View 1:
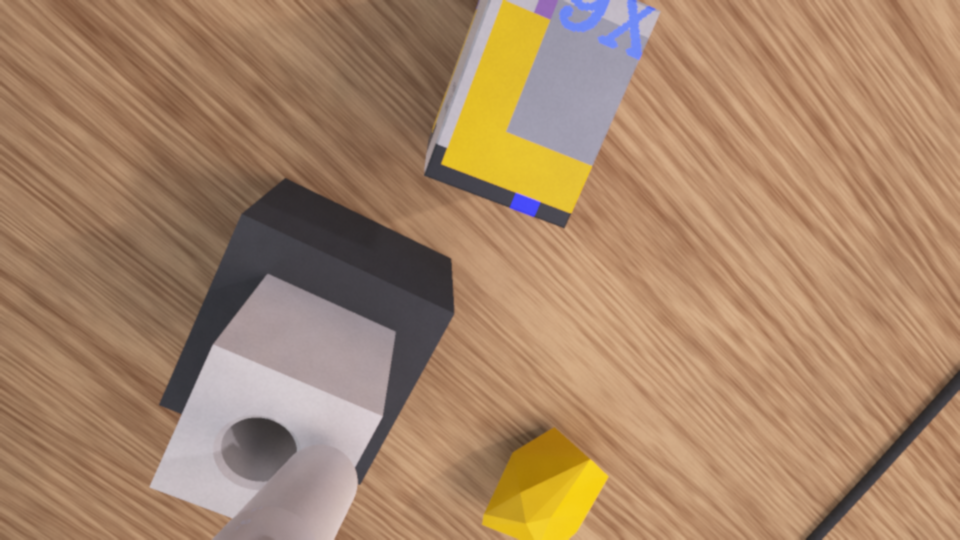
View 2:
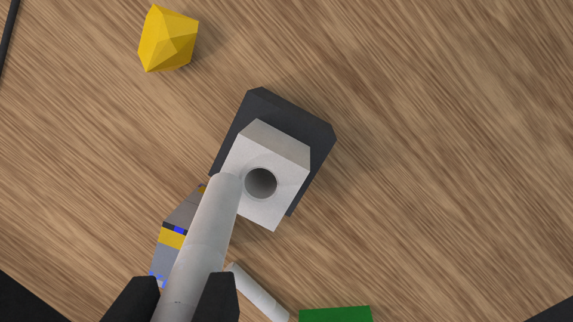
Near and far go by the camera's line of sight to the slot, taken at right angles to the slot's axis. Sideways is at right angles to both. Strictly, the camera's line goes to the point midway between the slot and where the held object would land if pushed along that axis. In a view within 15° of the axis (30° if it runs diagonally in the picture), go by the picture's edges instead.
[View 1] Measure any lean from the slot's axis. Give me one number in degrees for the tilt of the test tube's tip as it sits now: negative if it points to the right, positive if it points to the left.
-8°
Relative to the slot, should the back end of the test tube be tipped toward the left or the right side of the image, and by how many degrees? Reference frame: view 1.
Toward the right side, 8 degrees
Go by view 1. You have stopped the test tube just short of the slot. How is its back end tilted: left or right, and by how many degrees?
Left, 8°
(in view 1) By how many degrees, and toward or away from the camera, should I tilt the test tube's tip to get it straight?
17 degrees, toward the camera.
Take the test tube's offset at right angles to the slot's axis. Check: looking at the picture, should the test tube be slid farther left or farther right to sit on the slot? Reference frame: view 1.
Farther left
